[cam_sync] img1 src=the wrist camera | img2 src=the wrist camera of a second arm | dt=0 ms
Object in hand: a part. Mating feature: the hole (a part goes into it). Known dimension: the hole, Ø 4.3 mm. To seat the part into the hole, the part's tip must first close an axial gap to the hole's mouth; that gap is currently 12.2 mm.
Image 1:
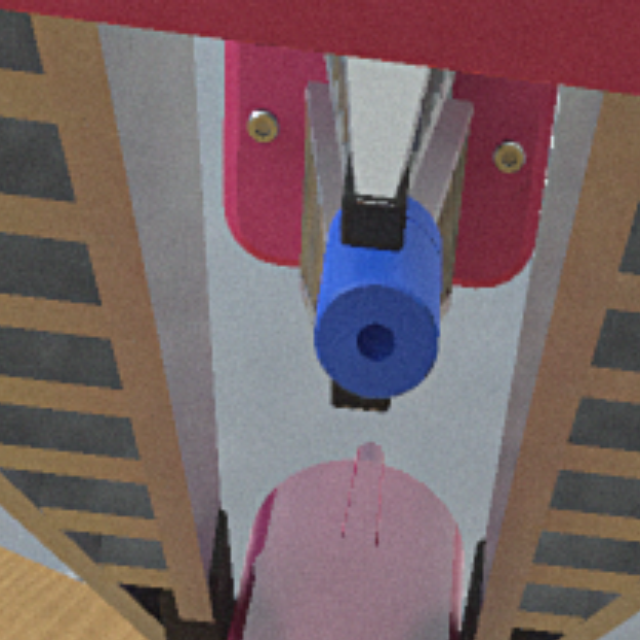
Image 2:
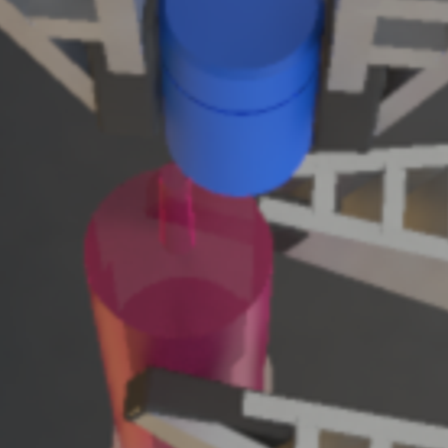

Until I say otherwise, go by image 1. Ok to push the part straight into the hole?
No. Shift the part 6.4 mm toward the viewer. Then slide it straight in.
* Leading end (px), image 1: (370, 454)
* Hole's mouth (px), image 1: (376, 342)
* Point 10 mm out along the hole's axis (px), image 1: (372, 388)
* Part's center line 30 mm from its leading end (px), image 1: (348, 621)
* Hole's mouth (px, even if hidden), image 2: (238, 132)
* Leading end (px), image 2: (174, 175)
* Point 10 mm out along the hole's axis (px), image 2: (237, 175)
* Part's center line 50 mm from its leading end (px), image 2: (184, 345)
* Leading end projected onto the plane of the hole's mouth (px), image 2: (170, 122)
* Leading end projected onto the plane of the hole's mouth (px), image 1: (375, 397)
